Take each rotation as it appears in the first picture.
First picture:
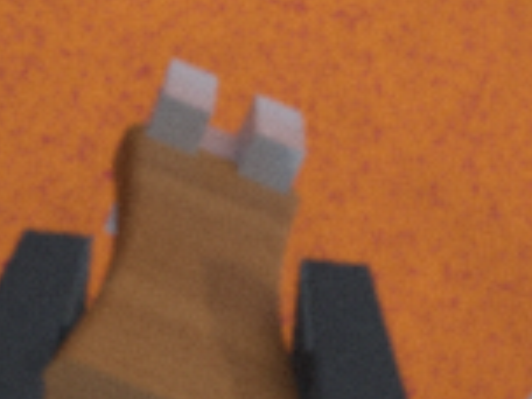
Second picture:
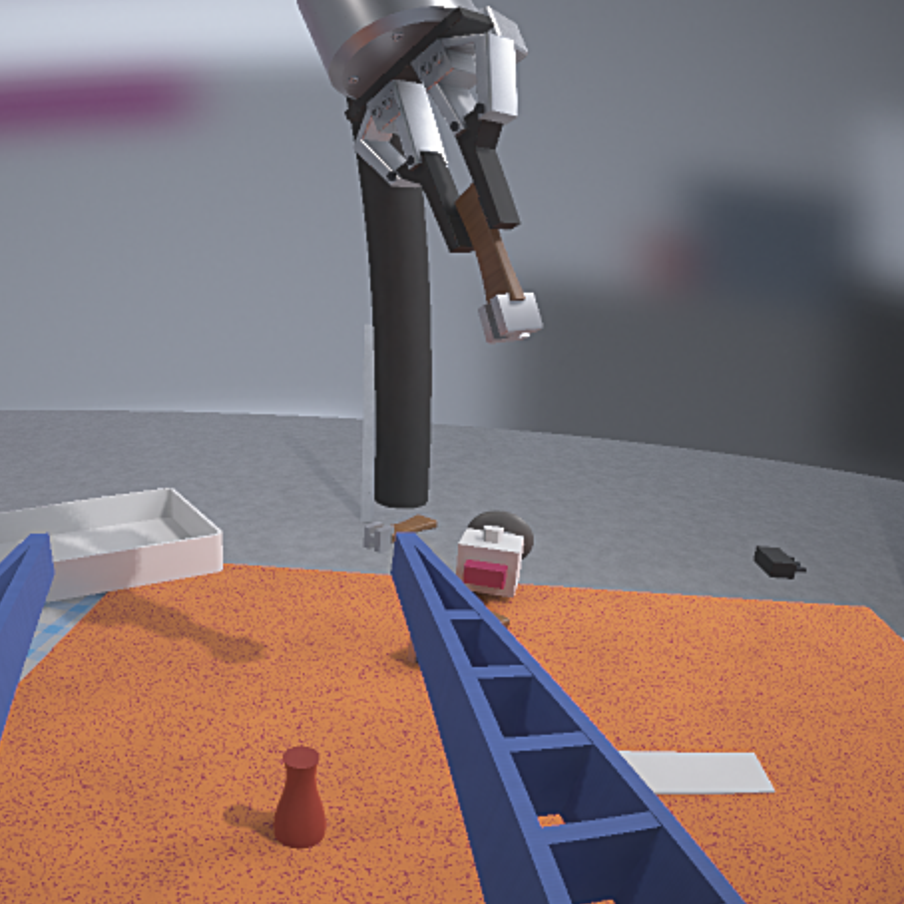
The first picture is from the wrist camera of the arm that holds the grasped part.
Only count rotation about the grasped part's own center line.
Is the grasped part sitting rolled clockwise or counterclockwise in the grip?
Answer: clockwise
